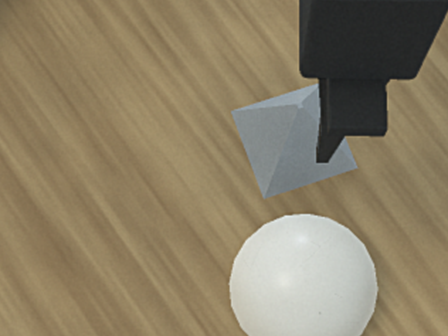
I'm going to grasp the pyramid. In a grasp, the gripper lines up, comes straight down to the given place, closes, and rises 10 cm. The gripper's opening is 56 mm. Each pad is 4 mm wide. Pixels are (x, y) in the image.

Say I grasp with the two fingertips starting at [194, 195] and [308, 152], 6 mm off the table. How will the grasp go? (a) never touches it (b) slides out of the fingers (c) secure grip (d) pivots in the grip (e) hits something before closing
e
